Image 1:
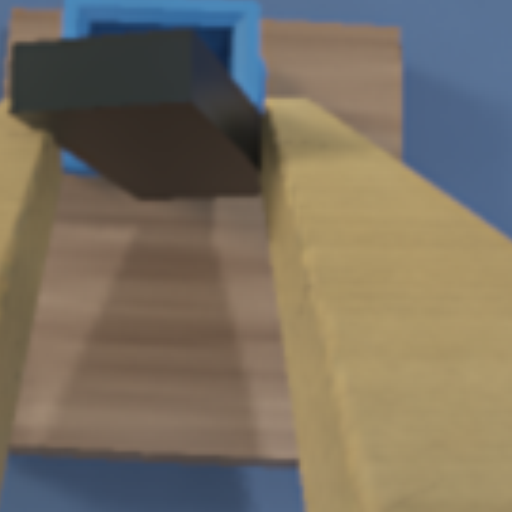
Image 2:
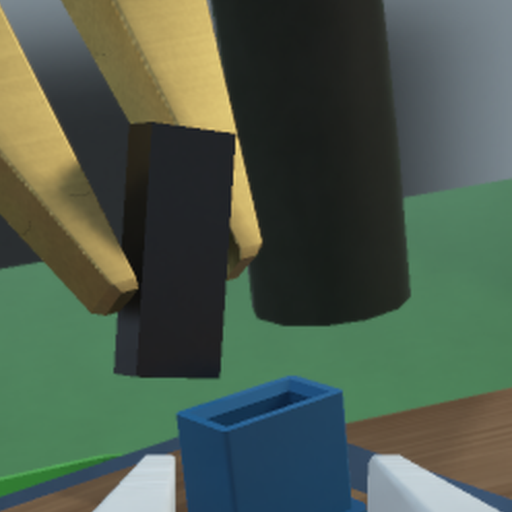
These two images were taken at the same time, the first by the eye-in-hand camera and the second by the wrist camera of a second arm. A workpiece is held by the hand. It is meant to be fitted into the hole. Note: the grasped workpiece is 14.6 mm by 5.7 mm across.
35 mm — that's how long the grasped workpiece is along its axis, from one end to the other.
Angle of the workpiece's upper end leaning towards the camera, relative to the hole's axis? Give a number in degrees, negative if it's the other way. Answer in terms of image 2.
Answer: -14
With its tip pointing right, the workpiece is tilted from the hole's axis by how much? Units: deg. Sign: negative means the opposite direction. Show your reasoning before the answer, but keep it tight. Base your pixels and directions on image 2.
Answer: Tip at x=167, y=376
30 mm back along its center line: x=180, y=165
If it were straight, that would be at x=142, y=169
The difference has a component of 37.6 px right
At about 7.17 px/mm, that's 37.6 / 7.17 = 5.2 mm
Its upper end leans asin(5.2 / 30) = 10° that way, so its tip points left
So: -10
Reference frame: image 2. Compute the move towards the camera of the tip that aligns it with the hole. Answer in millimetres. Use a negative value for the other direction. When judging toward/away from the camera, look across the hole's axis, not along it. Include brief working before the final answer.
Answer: Image 2: tip at x=167, y=376, hole at x=259, y=402
Image 1: tip at x=211, y=170, hole at x=160, y=47
Let g be the gap along the axis, d the offset away from image 2's camera, and s the offset to the right in image 2
s ≈ -12.5 mm
In image 2 it looks 5.0 mm out along the axis: 0.95 g + 0.32 d + 0.01 s = 5.0
In image 1 it looks -12.0 mm out along the axis: 0.4 g - 0.75 d + 0.53 s = -12.0
Solving: g = 2.5 mm, d = 8.5 mm
So: 8.5
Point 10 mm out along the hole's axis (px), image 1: x=161, y=7
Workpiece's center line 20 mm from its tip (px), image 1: x=154, y=120
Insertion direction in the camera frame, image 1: [0.02, 0.29, 0.96]
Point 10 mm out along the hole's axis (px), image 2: x=252, y=332
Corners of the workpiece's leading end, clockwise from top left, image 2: x=113, y=373, x=196, y=375, x=219, y=379, x=136, y=377
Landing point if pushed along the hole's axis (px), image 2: x=169, y=392
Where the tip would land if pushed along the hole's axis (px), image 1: x=210, y=177
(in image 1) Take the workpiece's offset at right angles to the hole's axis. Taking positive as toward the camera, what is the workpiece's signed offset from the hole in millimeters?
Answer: +13.9 mm
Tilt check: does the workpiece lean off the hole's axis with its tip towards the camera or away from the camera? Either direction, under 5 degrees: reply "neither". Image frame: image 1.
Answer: Away
